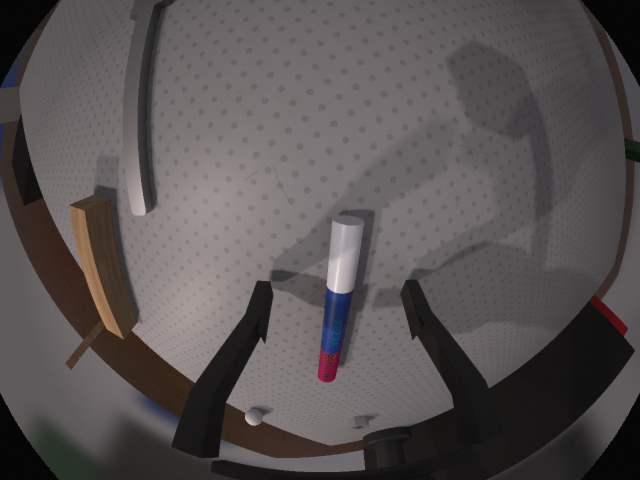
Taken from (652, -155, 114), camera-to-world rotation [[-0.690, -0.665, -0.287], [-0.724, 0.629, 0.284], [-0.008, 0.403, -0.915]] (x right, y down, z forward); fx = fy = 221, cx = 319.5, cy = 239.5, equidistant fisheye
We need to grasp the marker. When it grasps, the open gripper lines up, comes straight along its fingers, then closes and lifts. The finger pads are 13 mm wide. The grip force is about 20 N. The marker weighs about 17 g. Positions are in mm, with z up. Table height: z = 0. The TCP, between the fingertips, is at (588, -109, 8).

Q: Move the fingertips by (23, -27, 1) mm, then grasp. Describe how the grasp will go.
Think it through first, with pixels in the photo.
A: Open fingertips: (271, 235) and (419, 235)
Their height above the table: 10 mm
Way in: clear.
The fingers overlap it by 9 mm from their tips.
Width at the pads: 16 mm
Once gripped, the pads press on it about 10° from head-on.
Weight: about 17 g
Center of mass: (335, 320)
The pads can hold that.
Answer: It's held firmly, and lifts cleanly.

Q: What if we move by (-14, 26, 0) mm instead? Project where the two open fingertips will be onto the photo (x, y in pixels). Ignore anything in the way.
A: (264, 321) and (381, 321)
